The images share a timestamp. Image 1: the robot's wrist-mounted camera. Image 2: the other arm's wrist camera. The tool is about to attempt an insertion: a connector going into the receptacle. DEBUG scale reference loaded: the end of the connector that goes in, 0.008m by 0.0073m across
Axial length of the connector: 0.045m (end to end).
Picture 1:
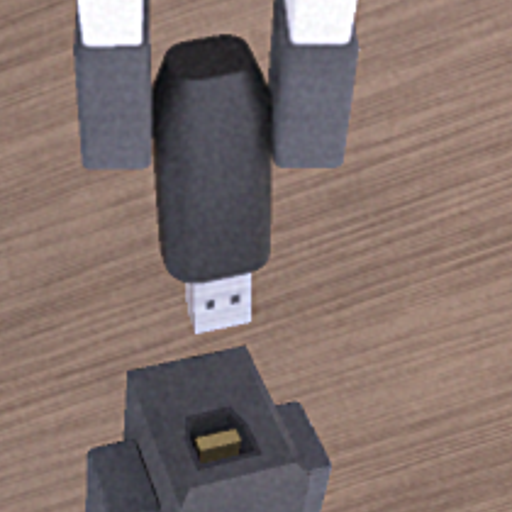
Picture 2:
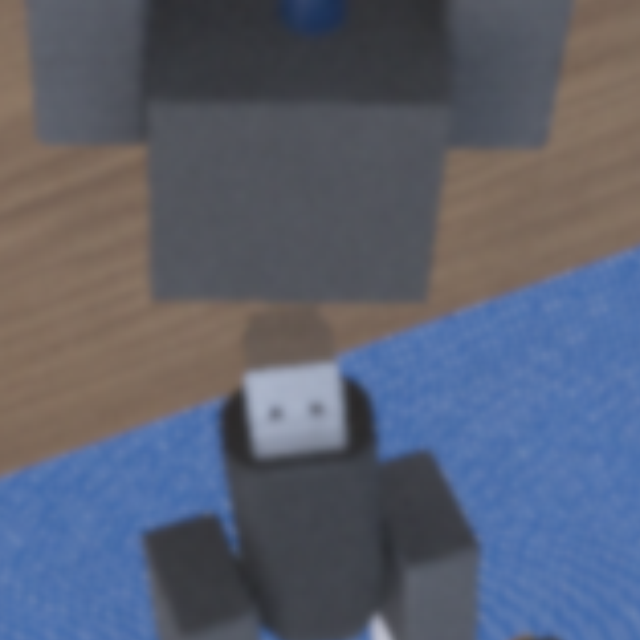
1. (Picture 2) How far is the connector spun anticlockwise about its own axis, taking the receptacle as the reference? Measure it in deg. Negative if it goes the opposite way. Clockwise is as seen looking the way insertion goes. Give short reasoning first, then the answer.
Across its tip, its midline runs from [241, 343] to [333, 332]
Matched to the receptacle, that would run from [241, 340] to [333, 335]
So it's rolled about 5° clockwise
Answer: -5
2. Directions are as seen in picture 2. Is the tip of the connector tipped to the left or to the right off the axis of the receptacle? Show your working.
Tip at [287, 338]
30 mm back along its center line: [309, 532]
If it were straight, that would be at [276, 534]
The difference has a component of 33.1 px to the right
At about 10.26 px/mm, that's 33.1 / 10.26 = 3.2 mm
Its tail end leans asin(3.2 / 30) = 6° that way, so its tip points to the left
Answer: left
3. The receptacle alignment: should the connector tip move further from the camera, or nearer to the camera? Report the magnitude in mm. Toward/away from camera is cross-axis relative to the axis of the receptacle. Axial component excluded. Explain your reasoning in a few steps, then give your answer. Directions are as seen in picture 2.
Picture 2: tip at [287, 338], receptacle at [299, 228]
Picture 1: tip at [216, 309], receptacle at [218, 436]
Let g be the gap along the axis, d the offset away from picture 2's camera, and s the offset to the right in picture 2
s ≈ -0.5 mm
In picture 2 it looks 9.6 mm out along the axis: 0.68 g - 0.73 d = 9.6
In picture 1 it looks 17.2 mm out along the axis: 0.6 g + 0.69 d - 0.41 s = 17.2
Solving: g = 21.0 mm, d = 6.4 mm
Answer: nearer, 6.4 mm
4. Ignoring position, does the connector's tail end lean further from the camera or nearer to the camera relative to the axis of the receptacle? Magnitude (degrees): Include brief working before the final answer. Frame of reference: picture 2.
Tip at [287, 338]
30 mm back along its center line: [309, 532]
If it were straight, that would be at [276, 534]
The difference has a component of 3.2 px further from the camera
At about 8.54 px/mm, that's 3.2 / 8.54 = 0.4 mm
Its tail end leans asin(0.4 / 30) = 1° that way, so its tip points nearer to the camera
Answer: further, 1°
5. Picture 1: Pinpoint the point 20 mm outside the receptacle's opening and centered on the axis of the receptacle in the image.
[231, 348]
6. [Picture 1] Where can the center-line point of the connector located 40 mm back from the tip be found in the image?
[210, 89]
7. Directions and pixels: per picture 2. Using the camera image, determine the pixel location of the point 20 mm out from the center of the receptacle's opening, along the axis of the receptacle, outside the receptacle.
[289, 389]
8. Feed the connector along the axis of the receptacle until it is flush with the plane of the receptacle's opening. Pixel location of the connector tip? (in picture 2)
[296, 169]
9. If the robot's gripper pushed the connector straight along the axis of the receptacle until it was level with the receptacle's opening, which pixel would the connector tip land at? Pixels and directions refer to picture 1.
[204, 402]
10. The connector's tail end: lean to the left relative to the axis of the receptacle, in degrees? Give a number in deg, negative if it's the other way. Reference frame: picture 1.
6
